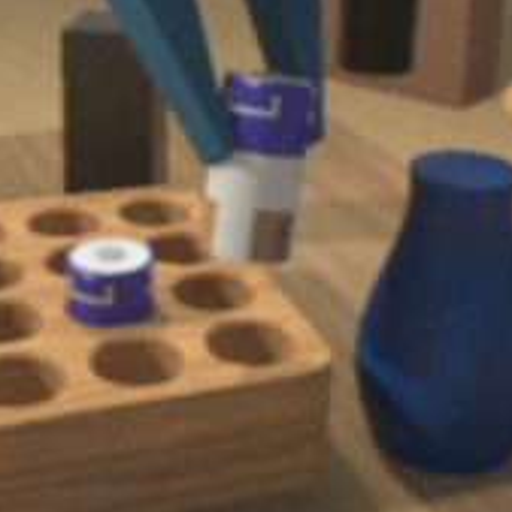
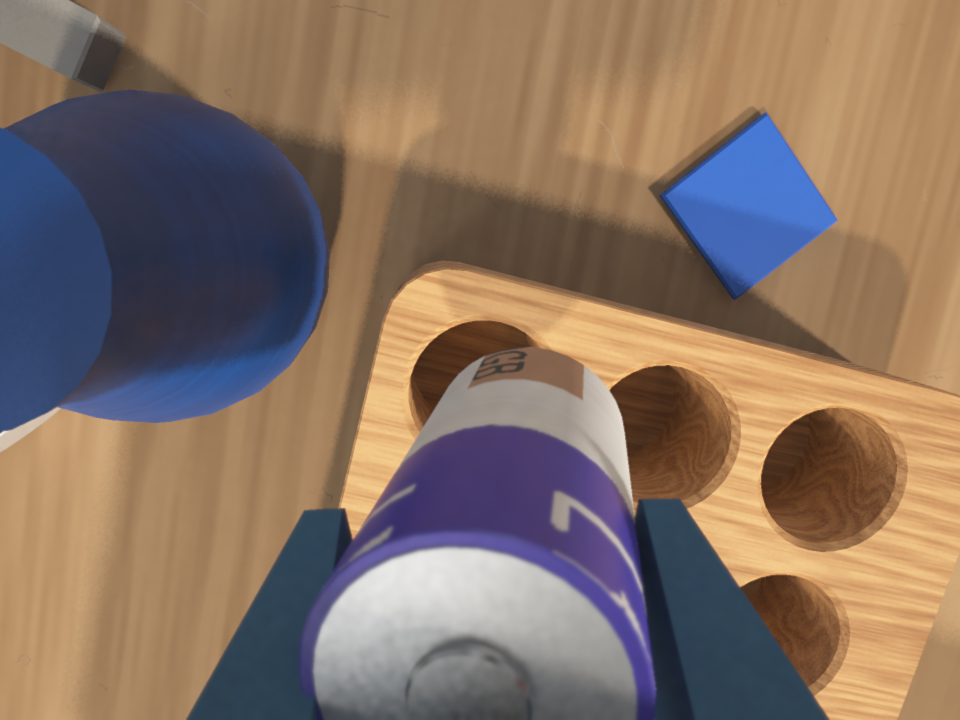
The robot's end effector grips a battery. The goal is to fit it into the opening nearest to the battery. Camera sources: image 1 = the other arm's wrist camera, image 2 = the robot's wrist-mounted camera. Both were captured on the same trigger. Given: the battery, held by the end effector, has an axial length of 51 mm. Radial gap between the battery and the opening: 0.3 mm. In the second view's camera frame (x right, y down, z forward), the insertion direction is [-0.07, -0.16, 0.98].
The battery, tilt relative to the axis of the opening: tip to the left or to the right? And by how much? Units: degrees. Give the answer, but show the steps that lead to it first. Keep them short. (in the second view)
Tip at (528, 437)
50 mm back along its center line: (470, 694)
If it were straight, that would be at (625, 632)
The difference has a component of 151.1 px to the left
At about 14.06 px/mm, that's 151.1 / 14.06 = 10.7 mm
Its back end leans asin(10.7 / 50) = 12° that way, so its tip points to the right
Answer: 12 deg right

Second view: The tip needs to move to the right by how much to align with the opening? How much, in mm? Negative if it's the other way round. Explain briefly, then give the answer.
Tip at (528, 437), opening at (483, 395)
Gap along the axis ≈ 28.9 mm
Pushed straight in, it lands at (506, 393)
Its miss has a component of 22.4 px to the right
Scale that way ≈ 5.64 px/mm
Offset = 22.4 / 5.64 = 4.0 mm
Answer: -4.0

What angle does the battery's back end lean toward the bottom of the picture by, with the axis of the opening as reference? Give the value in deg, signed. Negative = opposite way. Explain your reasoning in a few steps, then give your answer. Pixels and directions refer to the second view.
Tip at (528, 437)
50 mm back along its center line: (470, 694)
If it were straight, that would be at (625, 632)
The difference has a component of 68.0 px toward the bottom of the picture
At about 13.0 px/mm, that's 68.0 / 13.0 = 5.2 mm
Its back end leans asin(5.2 / 50) = 6° that way, so its tip points toward the top of the picture
Answer: +6
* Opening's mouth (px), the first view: (252, 340)
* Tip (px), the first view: (244, 253)
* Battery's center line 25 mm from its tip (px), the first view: (257, 165)
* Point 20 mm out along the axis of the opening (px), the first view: (254, 278)
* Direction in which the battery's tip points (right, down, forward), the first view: [-0.14, 0.99, 0.07]
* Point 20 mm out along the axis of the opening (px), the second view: (493, 424)
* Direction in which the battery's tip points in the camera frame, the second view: [0.15, -0.27, 0.95]
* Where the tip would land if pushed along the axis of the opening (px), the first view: (242, 345)

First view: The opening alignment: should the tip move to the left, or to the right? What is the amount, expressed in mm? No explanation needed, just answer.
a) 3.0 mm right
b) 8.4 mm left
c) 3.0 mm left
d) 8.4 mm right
a

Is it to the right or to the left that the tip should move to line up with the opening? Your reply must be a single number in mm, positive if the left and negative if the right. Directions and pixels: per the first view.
-3.0

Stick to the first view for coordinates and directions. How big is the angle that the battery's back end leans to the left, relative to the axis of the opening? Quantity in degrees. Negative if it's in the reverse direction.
-6

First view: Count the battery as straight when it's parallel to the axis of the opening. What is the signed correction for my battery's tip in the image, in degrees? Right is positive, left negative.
6°

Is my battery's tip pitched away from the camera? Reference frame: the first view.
No.

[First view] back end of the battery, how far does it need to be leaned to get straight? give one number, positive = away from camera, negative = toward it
-12°
